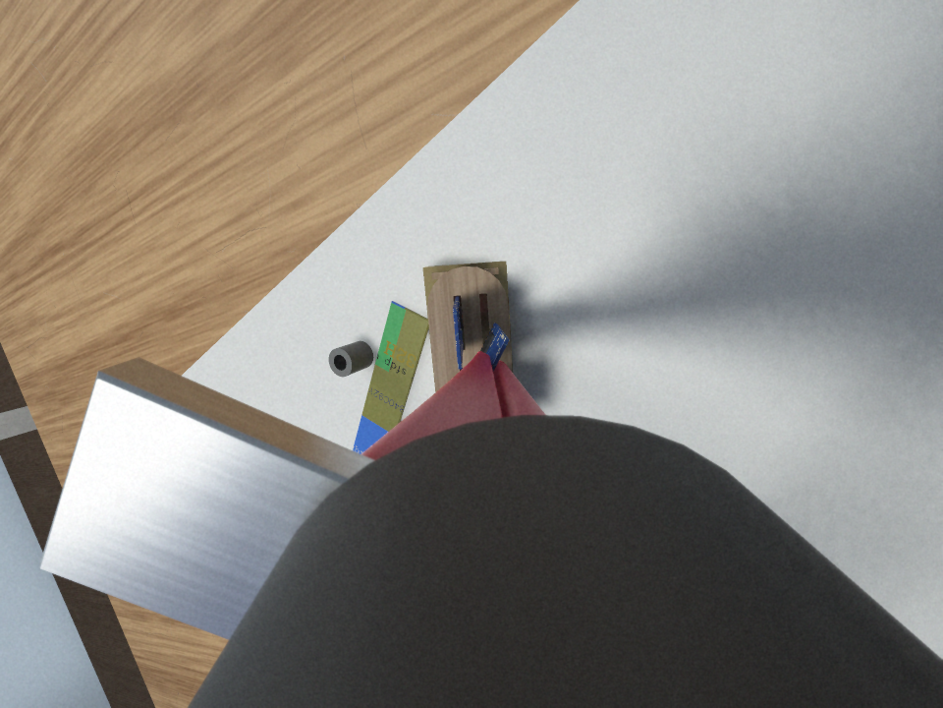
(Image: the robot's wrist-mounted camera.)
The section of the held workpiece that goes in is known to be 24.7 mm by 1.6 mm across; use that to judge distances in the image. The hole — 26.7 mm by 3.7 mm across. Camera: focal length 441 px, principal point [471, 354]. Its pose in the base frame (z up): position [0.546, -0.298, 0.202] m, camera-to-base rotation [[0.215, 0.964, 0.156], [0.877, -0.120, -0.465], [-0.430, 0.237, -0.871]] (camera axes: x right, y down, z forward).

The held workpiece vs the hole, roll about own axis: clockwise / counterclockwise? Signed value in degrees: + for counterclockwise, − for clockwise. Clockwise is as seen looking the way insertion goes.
-31
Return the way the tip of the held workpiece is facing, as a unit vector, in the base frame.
[-0.04, -0.47, -0.88]
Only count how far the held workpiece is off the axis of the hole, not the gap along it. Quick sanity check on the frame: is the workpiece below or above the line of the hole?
Below
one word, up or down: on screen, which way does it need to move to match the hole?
up
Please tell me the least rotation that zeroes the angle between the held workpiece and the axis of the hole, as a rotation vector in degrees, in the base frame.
[2, 1, -1]
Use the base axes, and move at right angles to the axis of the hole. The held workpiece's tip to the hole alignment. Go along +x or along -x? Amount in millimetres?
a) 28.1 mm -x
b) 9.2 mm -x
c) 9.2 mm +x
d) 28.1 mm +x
b
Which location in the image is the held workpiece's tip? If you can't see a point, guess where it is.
[483, 347]
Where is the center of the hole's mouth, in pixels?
[485, 321]
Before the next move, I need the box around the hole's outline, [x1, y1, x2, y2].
[479, 293, 490, 348]
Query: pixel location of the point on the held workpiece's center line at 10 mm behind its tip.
[485, 351]
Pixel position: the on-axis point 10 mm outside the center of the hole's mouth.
[485, 324]
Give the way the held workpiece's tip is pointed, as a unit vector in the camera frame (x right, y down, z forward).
[-0.04, -0.19, 0.98]
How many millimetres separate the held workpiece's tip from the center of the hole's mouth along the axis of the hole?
Hard to tell from nearly end-on: about 2 to 24 mm. A side view would help.
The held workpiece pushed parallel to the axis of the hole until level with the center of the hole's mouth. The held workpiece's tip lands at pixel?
[482, 341]
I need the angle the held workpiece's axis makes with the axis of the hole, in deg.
3°
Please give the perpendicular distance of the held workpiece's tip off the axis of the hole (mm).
9.8 mm
